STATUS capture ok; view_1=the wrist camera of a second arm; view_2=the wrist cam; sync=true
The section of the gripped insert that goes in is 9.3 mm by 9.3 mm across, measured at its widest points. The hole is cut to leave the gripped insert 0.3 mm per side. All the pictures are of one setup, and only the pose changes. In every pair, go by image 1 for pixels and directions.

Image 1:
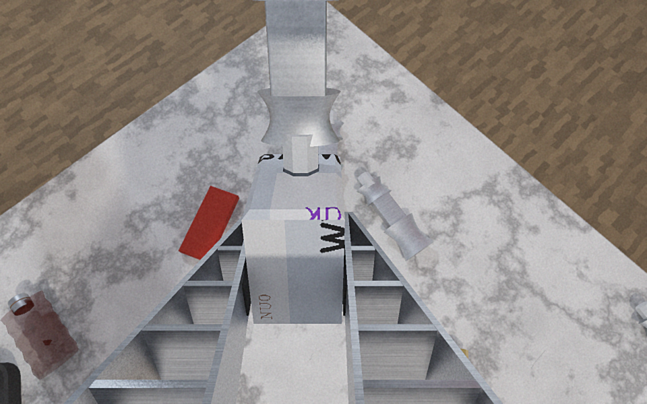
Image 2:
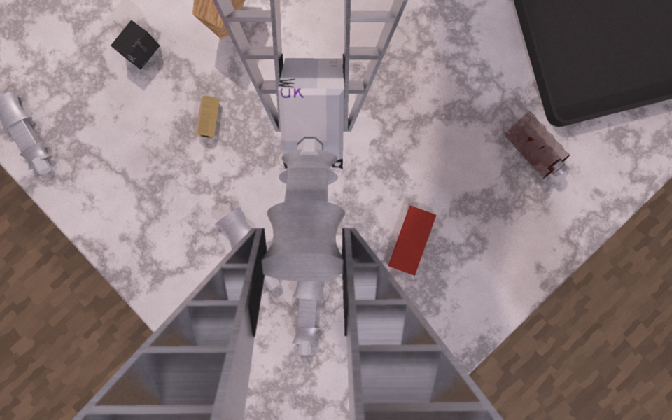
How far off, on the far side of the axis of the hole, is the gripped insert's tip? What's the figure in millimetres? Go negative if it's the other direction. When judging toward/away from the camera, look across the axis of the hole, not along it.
0.0
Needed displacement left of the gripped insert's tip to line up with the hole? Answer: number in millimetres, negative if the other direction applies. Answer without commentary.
0.0
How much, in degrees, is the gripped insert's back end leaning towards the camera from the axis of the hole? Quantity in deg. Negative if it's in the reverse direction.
0.0
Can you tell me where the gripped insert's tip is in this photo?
x=301, y=165
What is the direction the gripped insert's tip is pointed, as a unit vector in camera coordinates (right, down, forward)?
[0.00, 0.86, 0.52]
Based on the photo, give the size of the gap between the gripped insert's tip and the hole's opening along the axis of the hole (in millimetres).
0.7

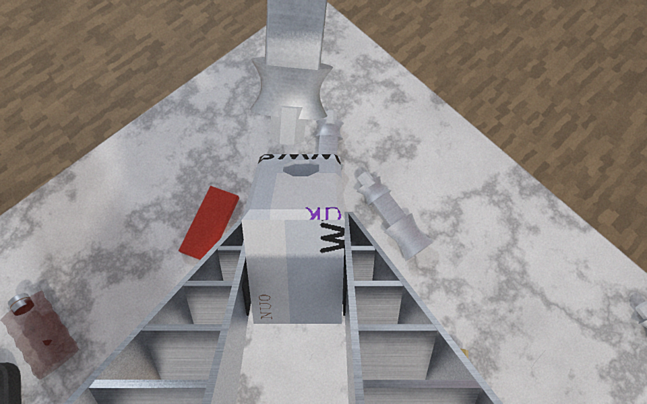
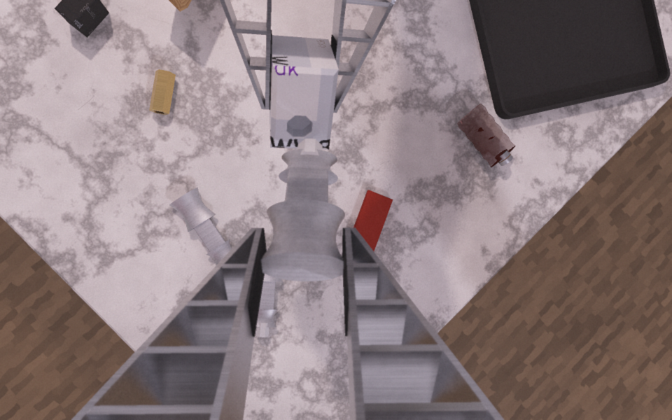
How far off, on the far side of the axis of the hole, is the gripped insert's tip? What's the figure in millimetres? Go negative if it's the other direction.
6.0
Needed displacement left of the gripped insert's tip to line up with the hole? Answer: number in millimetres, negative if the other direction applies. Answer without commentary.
-3.6
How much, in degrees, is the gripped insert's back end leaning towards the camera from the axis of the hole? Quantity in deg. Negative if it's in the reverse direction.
1.8
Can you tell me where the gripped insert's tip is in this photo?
x=287, y=137
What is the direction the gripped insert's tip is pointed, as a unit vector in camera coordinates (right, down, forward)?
[-0.11, 0.84, 0.53]
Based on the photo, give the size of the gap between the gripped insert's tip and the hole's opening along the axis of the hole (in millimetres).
6.5
